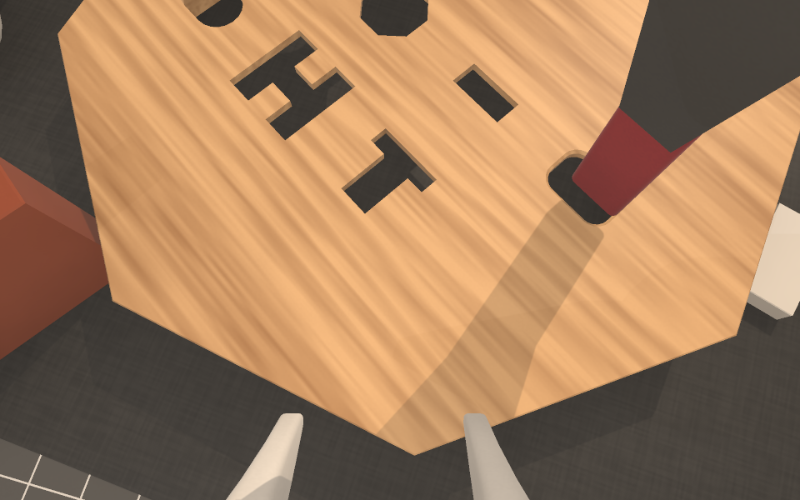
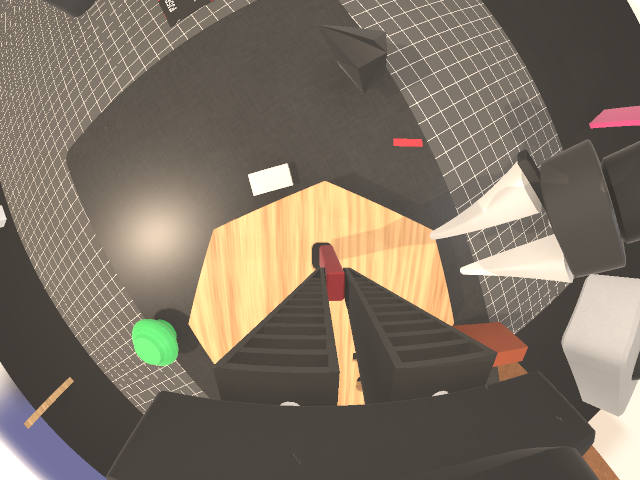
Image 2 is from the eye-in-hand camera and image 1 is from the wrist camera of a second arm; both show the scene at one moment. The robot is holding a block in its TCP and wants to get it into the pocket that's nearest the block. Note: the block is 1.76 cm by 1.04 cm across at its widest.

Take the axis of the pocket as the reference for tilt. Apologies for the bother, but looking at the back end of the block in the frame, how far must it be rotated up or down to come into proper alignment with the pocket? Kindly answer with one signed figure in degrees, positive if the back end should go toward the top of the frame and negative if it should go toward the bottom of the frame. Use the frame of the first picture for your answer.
+2°
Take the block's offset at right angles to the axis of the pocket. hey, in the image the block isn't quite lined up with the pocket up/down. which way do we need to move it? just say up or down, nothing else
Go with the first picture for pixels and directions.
up
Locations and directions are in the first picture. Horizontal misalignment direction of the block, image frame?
right
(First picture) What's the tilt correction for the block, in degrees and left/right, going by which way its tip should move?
2° left
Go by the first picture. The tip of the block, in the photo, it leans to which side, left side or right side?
right
